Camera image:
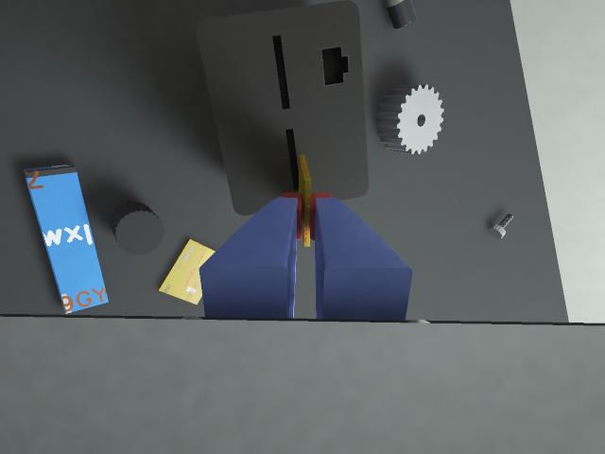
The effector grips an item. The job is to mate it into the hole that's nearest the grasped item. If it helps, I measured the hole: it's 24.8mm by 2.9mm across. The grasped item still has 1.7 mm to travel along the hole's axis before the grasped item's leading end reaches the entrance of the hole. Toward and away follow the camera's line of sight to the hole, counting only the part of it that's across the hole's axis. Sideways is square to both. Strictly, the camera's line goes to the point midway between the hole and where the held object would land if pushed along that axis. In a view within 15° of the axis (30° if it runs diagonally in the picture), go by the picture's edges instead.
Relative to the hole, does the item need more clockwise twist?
No.
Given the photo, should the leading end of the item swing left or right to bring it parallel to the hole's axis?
left
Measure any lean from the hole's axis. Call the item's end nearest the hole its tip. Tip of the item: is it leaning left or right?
Right.
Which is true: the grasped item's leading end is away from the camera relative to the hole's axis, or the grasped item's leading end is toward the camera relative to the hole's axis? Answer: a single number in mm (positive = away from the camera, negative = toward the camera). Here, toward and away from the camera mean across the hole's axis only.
10
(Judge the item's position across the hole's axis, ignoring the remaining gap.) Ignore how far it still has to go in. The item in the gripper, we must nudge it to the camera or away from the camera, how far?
To the camera, 10 mm.
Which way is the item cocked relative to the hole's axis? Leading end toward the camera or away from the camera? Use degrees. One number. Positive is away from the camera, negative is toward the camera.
-1
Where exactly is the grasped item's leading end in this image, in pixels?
(301, 183)
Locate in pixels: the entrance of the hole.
(293, 160)
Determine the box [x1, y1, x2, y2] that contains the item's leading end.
[298, 154, 304, 211]
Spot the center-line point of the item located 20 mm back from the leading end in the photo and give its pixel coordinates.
(304, 201)
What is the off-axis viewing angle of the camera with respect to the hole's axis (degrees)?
13 degrees
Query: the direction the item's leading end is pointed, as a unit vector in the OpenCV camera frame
[-0.06, -0.44, 0.90]
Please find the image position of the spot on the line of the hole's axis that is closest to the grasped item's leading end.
(293, 161)
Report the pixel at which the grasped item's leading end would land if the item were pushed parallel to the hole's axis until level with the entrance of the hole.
(300, 182)
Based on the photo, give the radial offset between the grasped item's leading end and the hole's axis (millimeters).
10 mm
